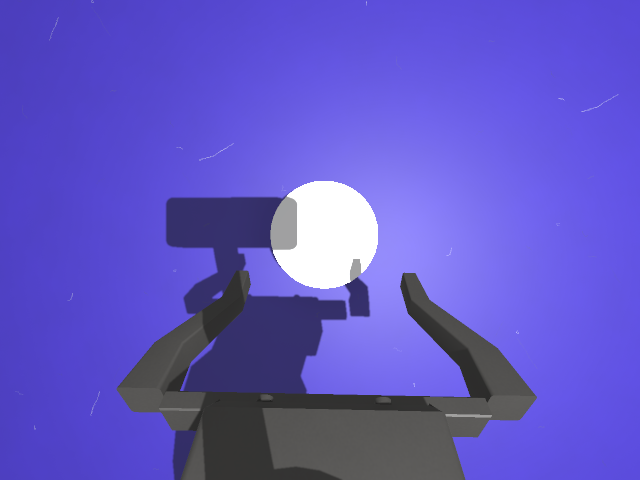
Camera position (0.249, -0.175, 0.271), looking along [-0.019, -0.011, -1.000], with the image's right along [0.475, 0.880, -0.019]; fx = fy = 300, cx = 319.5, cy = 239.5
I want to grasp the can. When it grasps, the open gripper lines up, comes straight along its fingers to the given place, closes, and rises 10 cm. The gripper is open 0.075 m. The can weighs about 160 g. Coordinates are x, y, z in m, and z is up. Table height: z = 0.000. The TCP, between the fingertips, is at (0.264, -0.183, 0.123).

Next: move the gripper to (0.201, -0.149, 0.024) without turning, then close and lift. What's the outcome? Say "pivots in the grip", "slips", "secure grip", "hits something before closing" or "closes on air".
slips

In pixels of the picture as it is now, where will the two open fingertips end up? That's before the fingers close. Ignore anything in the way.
(280, 176) and (371, 177)
